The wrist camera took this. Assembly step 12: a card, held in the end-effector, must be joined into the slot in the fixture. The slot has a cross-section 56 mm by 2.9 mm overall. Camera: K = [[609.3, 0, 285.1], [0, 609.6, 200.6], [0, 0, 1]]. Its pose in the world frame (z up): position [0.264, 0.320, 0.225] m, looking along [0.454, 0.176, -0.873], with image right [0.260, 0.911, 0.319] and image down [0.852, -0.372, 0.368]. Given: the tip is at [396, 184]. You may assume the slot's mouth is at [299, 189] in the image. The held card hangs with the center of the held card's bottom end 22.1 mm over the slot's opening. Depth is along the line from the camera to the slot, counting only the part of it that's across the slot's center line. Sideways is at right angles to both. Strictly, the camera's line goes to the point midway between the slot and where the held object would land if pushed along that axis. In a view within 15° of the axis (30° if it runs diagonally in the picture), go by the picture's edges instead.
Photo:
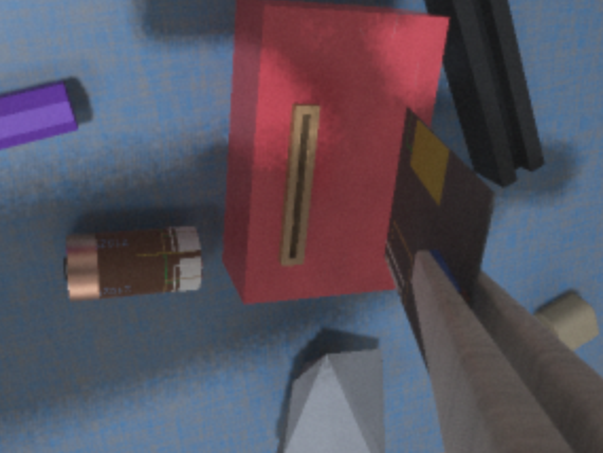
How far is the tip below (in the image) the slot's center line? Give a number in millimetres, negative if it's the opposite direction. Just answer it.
-23.4
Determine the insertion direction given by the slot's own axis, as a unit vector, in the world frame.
[0.00, 0.00, -1.00]
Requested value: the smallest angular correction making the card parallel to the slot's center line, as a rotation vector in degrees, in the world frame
[-17, 8, 0]
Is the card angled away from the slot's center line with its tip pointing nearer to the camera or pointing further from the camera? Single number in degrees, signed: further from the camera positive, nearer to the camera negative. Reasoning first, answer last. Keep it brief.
If it were straight, the card would be seen about 36° from end-on
It's seen about 21° from end-on
Its rear end leans 36 - 21 = 15° nearer to the camera, so its tip points further from the camera
Final answer: 15
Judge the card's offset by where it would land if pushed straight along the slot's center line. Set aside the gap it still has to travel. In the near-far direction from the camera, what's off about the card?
It's too far from the camera.
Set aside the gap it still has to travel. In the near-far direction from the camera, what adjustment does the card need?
Move it nearer the camera.
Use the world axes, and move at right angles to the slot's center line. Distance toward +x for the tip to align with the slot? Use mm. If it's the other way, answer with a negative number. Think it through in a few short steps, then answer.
Move toward the bottom of the picture ≈ 23.4 mm, along [0.51, -0.86, 0.00]
Move further from the camera ≈ -15.1 mm, along [0.86, 0.51, 0.00]
x: 23.4 × 0.51 + -15.1 × 0.86 = -1.1 mm
Final answer: -1.1
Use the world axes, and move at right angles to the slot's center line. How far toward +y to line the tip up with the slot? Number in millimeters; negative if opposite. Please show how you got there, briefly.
Move toward the bottom of the picture ≈ 23.4 mm, along [0.51, -0.86, 0.00]
Move further from the camera ≈ -15.1 mm, along [0.86, 0.51, 0.00]
y: 23.4 × -0.86 + -15.1 × 0.51 = -27.8 mm
Final answer: -27.8
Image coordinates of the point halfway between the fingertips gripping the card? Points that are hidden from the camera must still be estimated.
[436, 265]
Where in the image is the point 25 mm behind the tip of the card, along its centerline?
[410, 210]
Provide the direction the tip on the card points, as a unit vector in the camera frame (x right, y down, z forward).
[-0.01, -0.34, 0.94]
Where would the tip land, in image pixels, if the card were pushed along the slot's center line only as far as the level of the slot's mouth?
[367, 164]
